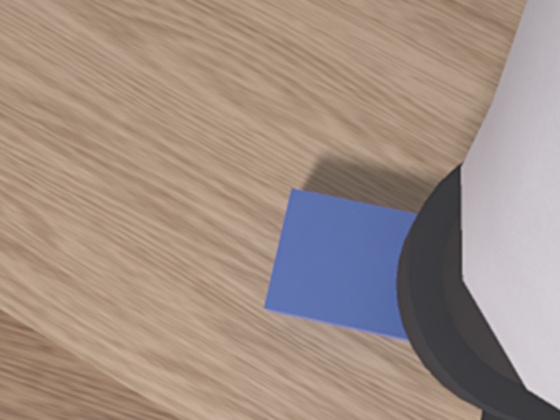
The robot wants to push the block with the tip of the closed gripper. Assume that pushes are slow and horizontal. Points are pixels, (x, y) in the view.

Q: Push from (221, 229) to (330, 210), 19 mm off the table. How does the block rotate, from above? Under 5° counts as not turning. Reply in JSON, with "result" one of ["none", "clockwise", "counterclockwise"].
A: {"result": "clockwise"}
